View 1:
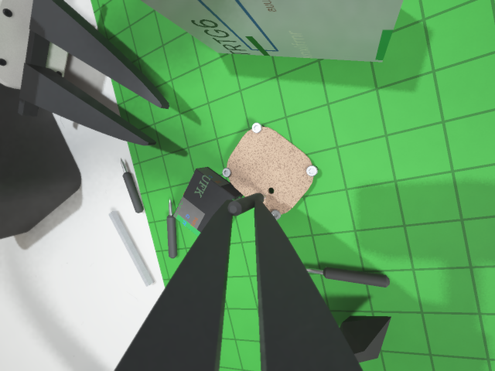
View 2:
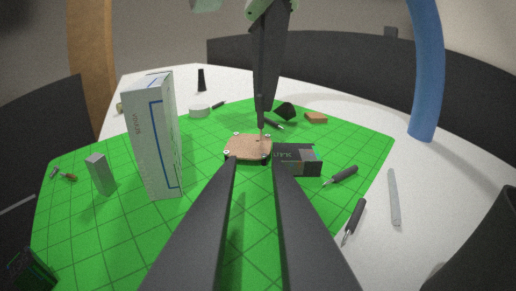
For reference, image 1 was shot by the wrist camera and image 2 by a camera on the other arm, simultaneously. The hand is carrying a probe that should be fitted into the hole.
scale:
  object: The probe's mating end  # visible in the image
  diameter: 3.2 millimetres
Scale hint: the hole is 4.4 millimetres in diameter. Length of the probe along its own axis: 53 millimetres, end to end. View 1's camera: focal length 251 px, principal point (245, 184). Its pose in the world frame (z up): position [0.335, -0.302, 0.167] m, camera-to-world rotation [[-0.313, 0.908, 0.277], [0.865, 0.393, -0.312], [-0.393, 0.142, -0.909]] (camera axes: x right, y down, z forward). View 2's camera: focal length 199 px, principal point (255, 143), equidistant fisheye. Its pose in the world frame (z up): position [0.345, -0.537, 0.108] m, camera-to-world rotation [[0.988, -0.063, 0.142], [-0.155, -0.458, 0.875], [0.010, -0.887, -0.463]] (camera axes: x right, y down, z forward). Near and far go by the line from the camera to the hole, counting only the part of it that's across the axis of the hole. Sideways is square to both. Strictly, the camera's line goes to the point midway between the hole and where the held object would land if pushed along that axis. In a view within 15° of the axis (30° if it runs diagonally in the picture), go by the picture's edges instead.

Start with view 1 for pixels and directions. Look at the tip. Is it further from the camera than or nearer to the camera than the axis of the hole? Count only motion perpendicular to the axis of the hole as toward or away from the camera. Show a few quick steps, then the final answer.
View 1: tip at (266, 195), hole at (271, 190)
View 2: tip at (261, 140), hole at (257, 140)
Let g be the gap along the axis, d the offset away from view 1's camera, and s the offset downward in view 1
s ≈ 1.2 mm
In view 1 it looks 4.4 mm out along the axis: 0.34 g + 0.94 d - 0.01 s = 4.4
In view 2 it looks 1.0 mm out along the axis: 0.89 g - 0.21 d + 0.4 s = 1.0
Solving: g = 1.6 mm, d = 4.1 mm
Answer: Further
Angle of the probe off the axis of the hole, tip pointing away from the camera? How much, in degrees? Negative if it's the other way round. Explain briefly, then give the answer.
If it were straight, the probe would be seen about 21° from end-on
It's seen about 19° from end-on
Its tail end leans 21 - 19 = 2° nearer to the camera, so its tip points further from the camera
Answer: 2
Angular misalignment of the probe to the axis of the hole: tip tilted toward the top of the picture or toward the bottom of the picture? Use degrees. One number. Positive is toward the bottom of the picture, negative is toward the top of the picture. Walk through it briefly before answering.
Tip at (266, 195)
50 mm back along its center line: (235, 208)
If it were straight, that would be at (234, 213)
The difference has a component of 4.0 px toward the top of the picture
At about 2.03 px/mm, that's 4.0 / 2.03 = 2.0 mm
Its tail end leans asin(2.0 / 50) = 2° that way, so its tip points toward the bottom of the picture
Answer: 2
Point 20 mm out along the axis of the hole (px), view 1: (261, 196)
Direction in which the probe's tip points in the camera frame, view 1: [0.38, -0.09, 0.92]
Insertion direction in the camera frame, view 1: [0.39, -0.14, 0.91]
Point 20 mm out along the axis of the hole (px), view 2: (257, 124)
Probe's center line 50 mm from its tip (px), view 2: (259, 96)
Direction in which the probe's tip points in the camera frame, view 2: [0.05, 0.88, 0.47]
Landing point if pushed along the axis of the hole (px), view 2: (261, 141)
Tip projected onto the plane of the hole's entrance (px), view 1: (266, 195)
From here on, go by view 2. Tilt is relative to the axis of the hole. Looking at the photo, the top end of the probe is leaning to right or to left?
left
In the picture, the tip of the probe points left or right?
right
